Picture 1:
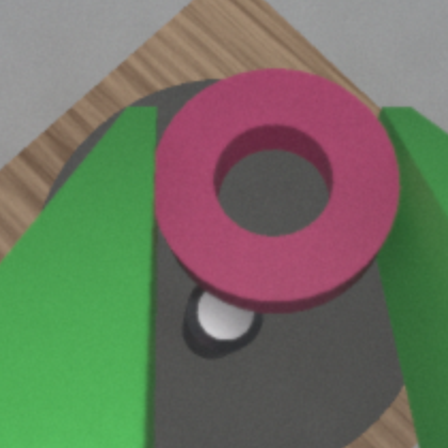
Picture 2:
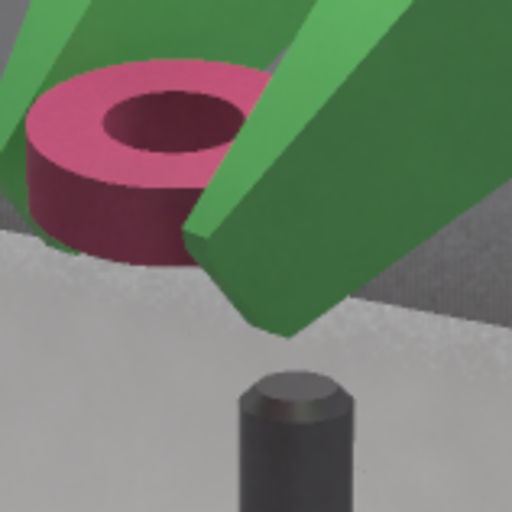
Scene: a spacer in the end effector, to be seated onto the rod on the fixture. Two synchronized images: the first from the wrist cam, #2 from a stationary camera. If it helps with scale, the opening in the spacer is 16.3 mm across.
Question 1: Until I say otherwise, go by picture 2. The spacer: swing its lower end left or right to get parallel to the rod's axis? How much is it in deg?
Right, 0.6 degrees
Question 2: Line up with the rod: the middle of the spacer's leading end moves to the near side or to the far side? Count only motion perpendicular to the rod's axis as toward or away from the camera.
Far side
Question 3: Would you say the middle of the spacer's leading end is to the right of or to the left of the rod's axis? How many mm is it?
Left, 14.4 mm
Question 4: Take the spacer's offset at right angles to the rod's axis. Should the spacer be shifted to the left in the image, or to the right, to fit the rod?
It should be shifted to the right.
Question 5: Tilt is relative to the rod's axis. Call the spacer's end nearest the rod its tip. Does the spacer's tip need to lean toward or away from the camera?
It needs to lean toward the camera.
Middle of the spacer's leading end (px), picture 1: [273, 200]
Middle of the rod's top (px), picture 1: [225, 311]
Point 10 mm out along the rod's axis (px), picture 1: [229, 306]
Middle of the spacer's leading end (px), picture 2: [173, 199]
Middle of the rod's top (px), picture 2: [296, 385]
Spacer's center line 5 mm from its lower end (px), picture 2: [173, 160]
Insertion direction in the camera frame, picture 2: [0.04, 0.93, 0.38]
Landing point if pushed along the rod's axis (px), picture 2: [174, 401]
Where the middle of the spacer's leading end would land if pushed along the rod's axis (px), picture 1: [256, 230]
